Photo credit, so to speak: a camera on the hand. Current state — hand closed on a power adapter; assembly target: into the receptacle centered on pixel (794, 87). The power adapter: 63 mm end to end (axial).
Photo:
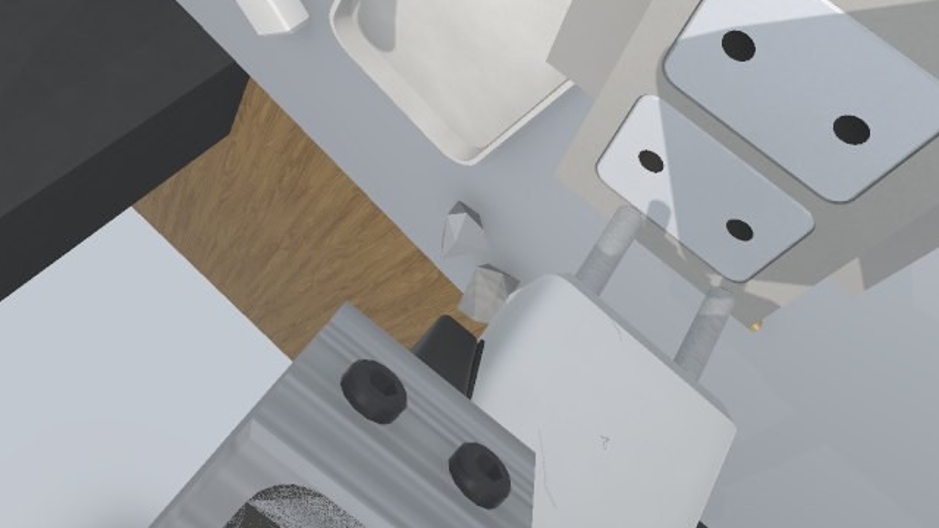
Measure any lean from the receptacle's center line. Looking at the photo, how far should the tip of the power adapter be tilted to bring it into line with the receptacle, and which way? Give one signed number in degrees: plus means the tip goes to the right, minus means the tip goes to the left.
5°
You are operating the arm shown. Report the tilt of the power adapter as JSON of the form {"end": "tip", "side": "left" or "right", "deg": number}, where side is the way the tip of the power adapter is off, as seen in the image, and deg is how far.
{"end": "tip", "side": "left", "deg": 5}
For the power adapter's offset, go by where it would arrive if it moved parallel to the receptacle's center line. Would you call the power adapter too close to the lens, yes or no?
No
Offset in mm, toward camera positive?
-25.0 mm
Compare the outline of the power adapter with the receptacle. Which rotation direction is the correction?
Counterclockwise
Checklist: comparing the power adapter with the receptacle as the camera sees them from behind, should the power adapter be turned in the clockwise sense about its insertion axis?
No
